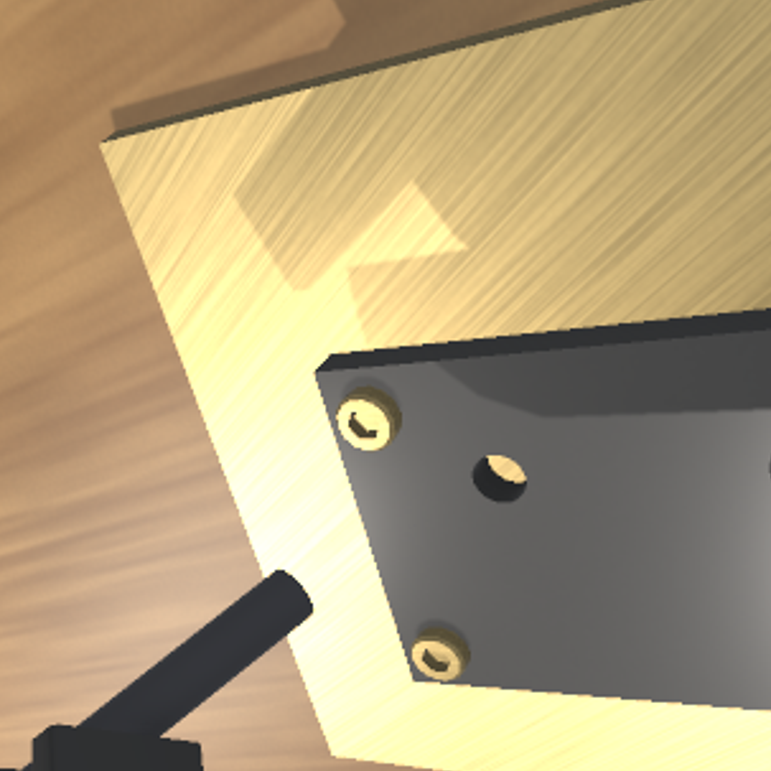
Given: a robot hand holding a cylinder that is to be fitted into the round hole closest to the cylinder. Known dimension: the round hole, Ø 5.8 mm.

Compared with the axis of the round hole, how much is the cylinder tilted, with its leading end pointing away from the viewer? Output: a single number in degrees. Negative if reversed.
-17.5
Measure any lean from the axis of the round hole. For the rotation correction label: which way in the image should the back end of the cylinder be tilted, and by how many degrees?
Right, 13.3°
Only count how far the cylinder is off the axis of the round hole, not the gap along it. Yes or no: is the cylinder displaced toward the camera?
Yes
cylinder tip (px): [293, 593]
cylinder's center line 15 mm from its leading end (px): [167, 692]
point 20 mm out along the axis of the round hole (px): [416, 594]
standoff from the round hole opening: 31.5 mm
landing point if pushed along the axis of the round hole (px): [439, 408]
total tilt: 21.9°
